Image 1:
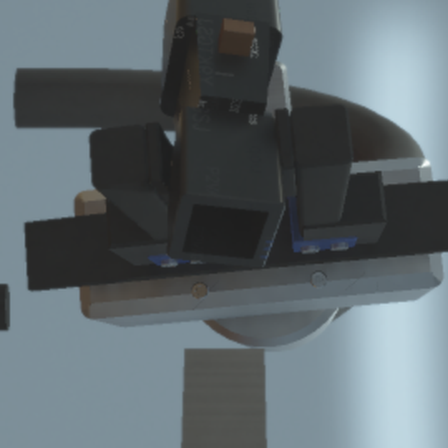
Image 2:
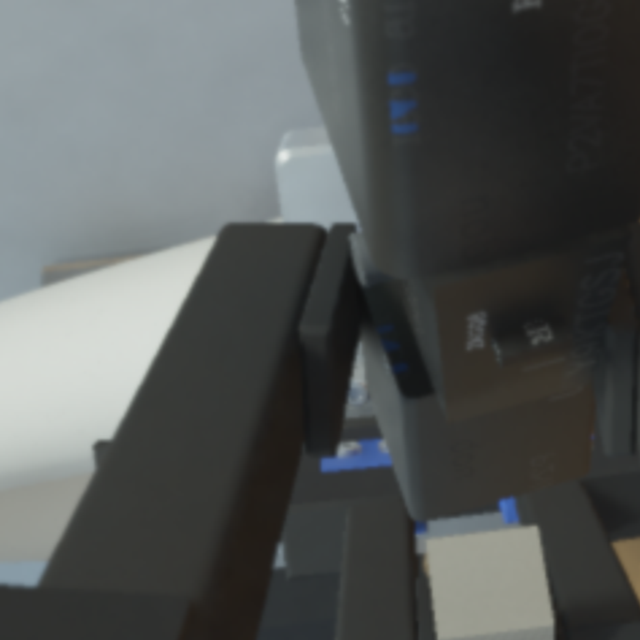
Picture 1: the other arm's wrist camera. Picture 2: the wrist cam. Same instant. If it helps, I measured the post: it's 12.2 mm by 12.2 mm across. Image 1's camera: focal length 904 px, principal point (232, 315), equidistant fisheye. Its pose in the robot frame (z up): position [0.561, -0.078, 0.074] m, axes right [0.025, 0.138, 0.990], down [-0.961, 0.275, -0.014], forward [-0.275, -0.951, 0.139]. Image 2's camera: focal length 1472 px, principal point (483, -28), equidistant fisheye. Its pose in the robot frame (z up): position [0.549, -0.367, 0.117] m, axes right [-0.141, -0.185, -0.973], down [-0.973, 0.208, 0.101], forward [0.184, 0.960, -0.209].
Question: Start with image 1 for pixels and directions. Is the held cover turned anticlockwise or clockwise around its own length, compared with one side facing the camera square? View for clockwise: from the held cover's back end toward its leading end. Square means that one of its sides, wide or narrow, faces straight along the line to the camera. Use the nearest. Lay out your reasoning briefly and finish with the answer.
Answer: Across its leading end, its midline runs from (173, 227) to (274, 237)
Square to the camera, that would run from (172, 234) to (276, 231)
So it's rolled about 12° anticlockwise
Final answer: anticlockwise

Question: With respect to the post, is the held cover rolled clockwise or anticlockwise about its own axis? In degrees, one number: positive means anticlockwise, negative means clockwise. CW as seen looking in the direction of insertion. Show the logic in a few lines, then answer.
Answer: Across its leading end, its midline runs from (173, 227) to (274, 237)
Matched to the post, that would run from (172, 233) to (276, 231)
So it's rolled about 11° anticlockwise
Final answer: +11

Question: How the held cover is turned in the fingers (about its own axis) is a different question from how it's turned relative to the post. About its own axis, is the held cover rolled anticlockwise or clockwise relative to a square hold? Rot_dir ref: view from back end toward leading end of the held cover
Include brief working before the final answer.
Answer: Across its leading end, its midline runs from (173, 227) to (274, 237)
Square in the fingers, that would run from (173, 237) to (276, 227)
So it's rolled about 18° anticlockwise
Final answer: anticlockwise

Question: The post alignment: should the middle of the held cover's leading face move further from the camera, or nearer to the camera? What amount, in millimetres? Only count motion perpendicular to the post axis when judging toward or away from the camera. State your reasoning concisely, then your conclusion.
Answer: Image 1: leading end at (224, 232), post at (224, 369)
Image 2: leading end at (475, 426), post at (488, 582)
Let g be the gap along the axis, d the offset away from image 1's camera, and s the offset to the right in image 1
s ≈ -0.2 mm
In image 1 it looks 23.1 mm out along the axis: 0.85 g - 0.53 d = 23.1
In image 2 it looks 15.0 mm out along the axis: 0.44 g - 0.9 d - 0.06 s = 15.0
Solving: g = 24.2 mm, d = -4.8 mm
Final answer: further, 4.8 mm

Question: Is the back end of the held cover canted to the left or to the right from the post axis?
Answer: left

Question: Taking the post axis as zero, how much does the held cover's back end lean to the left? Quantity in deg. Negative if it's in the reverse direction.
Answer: +2
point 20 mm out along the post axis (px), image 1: (225, 269)
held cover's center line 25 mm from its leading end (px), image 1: (221, 131)
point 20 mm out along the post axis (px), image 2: (481, 491)
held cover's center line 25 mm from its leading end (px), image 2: (472, 263)
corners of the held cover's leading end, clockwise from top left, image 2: (362, 377), (531, 333), (594, 475), (413, 526)
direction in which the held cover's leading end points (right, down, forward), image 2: [0.01, 0.77, 0.64]
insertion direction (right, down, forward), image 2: [0.03, 0.76, 0.65]
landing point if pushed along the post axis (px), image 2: (484, 542)
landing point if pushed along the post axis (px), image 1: (223, 352)

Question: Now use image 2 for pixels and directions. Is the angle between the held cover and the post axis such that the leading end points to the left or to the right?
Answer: left

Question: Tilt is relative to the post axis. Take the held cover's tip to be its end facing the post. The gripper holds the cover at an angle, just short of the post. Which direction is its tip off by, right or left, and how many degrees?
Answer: Left, 2 degrees
